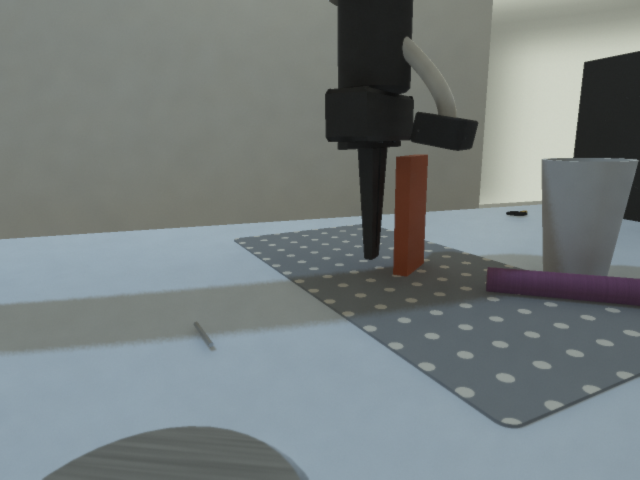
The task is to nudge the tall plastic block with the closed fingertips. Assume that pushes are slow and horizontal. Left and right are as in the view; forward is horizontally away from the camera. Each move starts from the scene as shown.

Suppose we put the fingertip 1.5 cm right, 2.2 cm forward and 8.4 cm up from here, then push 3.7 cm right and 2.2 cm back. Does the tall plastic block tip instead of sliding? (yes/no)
yes

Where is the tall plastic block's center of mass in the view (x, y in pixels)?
(410, 213)

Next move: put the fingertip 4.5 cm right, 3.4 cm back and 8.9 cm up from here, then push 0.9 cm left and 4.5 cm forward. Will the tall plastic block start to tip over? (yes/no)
yes
